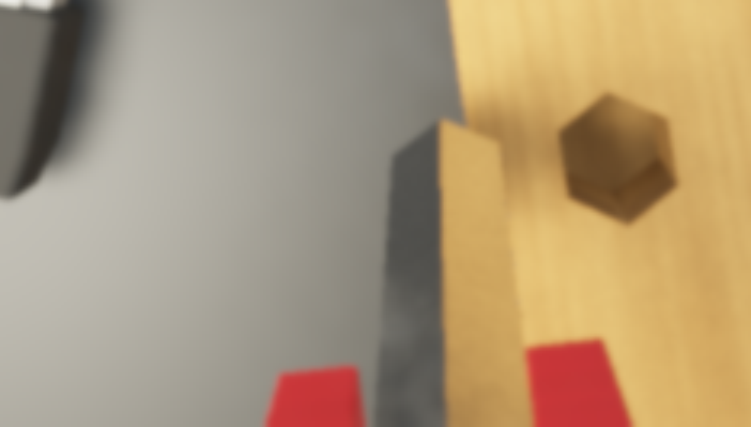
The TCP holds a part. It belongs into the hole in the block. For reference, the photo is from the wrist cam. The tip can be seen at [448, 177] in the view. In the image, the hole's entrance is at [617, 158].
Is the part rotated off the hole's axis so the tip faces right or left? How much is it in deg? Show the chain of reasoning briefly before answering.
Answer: Tip at [448, 177]
30 mm back along its center line: [454, 344]
If it were straight, that would be at [439, 255]
The difference has a component of 14.6 px right
At about 11.49 px/mm, that's 14.6 / 11.49 = 1.3 mm
Its back end leans asin(1.3 / 30) = 2° that way, so its tip points left
=> left, 2 degrees
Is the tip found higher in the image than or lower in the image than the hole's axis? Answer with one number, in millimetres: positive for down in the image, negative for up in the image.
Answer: 0.6
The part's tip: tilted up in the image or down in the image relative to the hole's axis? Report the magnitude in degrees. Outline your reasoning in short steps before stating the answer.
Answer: Tip at [448, 177]
30 mm back along its center line: [454, 344]
If it were straight, that would be at [439, 255]
The difference has a component of 92.1 px down in the image
At about 12.47 px/mm, that's 92.1 / 12.47 = 7.4 mm
Its back end leans asin(7.4 / 30) = 14° that way, so its tip points up in the image
=> up, 14 degrees
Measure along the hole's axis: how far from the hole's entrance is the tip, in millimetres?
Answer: Hard to tell from nearly end-on: probably 1 to 18 mm. A look from the side would settle it.
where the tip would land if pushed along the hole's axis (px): [451, 160]
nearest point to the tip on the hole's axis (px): [626, 175]
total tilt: 14 degrees
